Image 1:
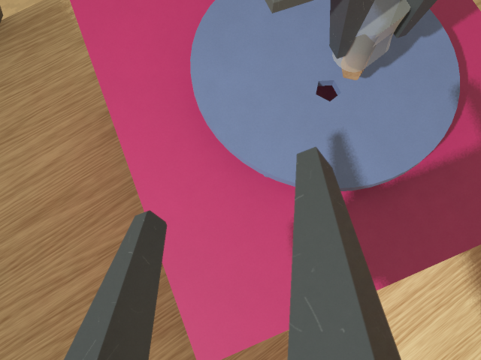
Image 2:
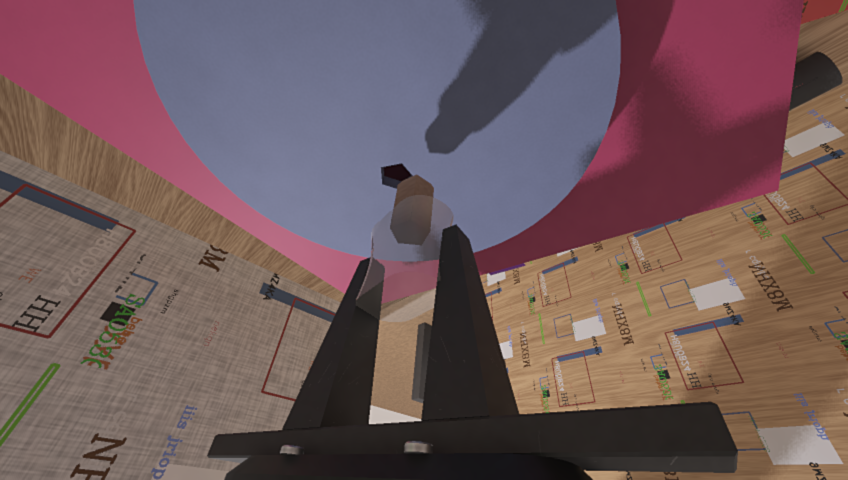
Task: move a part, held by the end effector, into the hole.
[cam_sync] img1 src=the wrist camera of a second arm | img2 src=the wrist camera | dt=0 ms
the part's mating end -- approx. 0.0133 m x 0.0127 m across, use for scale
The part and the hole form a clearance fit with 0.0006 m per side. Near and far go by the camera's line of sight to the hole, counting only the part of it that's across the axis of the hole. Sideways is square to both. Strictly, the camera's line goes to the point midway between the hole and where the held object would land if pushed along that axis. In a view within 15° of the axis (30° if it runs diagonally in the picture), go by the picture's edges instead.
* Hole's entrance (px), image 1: (327,89)
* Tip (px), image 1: (350,72)
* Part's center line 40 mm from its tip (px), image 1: (372,22)
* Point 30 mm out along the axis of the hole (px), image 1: (340,57)
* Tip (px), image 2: (416,185)
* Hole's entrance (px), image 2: (396,177)
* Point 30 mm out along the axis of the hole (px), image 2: (386,232)
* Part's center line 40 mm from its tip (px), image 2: (404,275)
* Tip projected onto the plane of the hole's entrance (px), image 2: (419,166)
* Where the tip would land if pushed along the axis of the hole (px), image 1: (345,83)
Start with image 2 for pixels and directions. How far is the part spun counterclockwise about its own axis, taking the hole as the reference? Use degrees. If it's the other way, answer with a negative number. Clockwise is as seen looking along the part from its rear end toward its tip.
17
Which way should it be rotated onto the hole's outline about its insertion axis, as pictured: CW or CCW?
CW
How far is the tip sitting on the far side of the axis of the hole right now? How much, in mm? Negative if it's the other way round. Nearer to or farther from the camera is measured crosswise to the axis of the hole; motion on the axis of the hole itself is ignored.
-8
